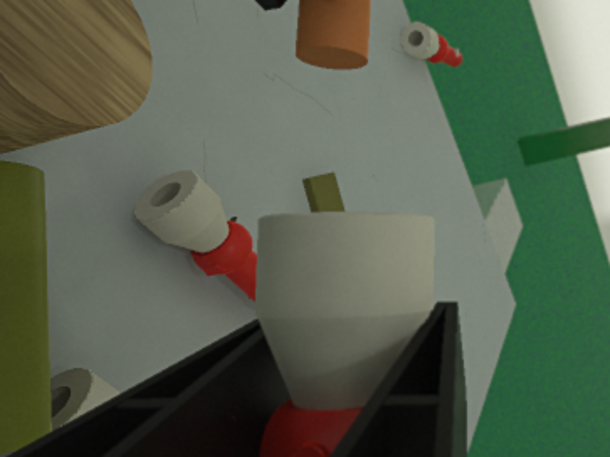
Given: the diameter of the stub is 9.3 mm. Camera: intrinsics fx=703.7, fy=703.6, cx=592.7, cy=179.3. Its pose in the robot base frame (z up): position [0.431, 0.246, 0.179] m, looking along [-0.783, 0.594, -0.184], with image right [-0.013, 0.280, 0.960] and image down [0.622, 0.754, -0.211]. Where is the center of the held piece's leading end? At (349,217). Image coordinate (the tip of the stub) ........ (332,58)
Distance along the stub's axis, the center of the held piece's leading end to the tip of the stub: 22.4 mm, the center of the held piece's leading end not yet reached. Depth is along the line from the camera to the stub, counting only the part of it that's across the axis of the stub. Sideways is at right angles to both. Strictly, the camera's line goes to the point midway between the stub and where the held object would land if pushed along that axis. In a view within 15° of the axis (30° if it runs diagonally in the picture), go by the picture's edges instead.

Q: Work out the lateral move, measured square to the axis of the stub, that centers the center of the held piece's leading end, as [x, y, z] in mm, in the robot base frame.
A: [-2.2, 1.2, -5.3]
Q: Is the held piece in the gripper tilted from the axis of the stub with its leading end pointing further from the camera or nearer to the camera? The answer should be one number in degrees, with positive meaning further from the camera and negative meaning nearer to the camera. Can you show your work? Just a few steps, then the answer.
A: Leading end at (349,217)
20 mm back along its center line: (346,380)
If it were straight, that would be at (341,381)
The difference has a component of 0.9 px further from the camera
At about 0.78 px/mm, that's 0.9 / 0.78 = 1.2 mm
Its tail end leans asin(1.2 / 20) = 3° that way, so its leading end points nearer to the camera
Final answer: -3
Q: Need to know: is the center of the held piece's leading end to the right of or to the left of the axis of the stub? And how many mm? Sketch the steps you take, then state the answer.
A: Leading end at (349,217), stub at (332,58)
Gap along the axis ≈ 22.4 mm
Pushed straight on, it lands at (358,48)
Its miss has a component of 25.8 px to the right
Scale that way ≈ 7.93 px/mm
Offset = 25.8 / 7.93 = 3.3 mm
Final answer: Right, 3.3 mm
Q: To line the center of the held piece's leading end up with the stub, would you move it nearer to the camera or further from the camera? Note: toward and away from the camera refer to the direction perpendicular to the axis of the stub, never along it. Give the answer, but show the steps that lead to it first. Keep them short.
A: Leading end at (349,217), stub at (332,58)
Gap along the axis ≈ 22.4 mm
Pushed straight on, it lands at (358,48)
Its miss has a component of 12.3 px nearer to the camera
Scale that way ≈ 2.5 px/mm
Offset = 12.3 / 2.5 = 4.9 mm
Final answer: Further
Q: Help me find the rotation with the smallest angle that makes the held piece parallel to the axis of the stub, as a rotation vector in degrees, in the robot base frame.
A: [0, 0, -4]
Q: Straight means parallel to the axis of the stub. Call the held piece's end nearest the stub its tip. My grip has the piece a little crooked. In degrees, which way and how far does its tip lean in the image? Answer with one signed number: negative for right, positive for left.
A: 2°
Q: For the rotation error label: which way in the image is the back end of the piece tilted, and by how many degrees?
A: Right, 2°
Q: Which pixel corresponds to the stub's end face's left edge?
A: (295,54)
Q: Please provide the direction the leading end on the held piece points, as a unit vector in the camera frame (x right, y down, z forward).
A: [-0.02, -0.99, 0.12]
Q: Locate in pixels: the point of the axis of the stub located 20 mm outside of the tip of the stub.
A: (323,203)
